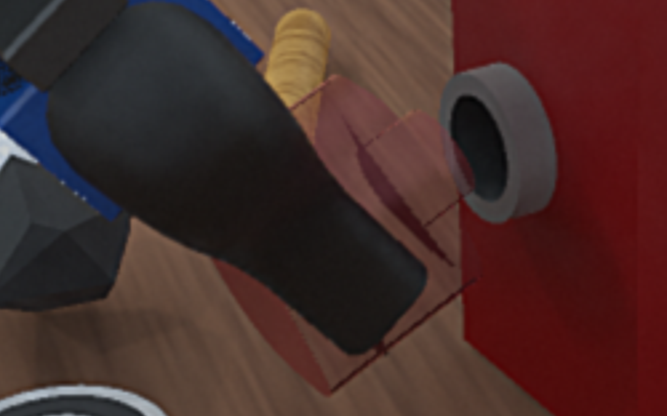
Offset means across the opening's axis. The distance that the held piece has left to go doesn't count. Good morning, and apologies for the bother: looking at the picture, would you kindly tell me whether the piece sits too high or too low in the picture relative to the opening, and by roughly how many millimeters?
Too high, by 1.1 mm
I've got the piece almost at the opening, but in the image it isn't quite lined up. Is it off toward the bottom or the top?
top
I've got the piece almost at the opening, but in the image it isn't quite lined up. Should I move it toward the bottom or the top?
bottom
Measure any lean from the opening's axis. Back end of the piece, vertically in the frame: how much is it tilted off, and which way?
20°, down
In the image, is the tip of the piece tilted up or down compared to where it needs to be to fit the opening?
up
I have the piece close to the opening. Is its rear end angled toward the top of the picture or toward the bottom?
Bottom
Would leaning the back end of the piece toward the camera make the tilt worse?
No
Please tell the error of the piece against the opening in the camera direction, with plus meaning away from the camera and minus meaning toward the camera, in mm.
-6.1 mm
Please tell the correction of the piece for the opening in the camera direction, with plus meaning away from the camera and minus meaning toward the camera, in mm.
+6.1 mm
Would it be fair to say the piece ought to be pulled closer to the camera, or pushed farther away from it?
pushed
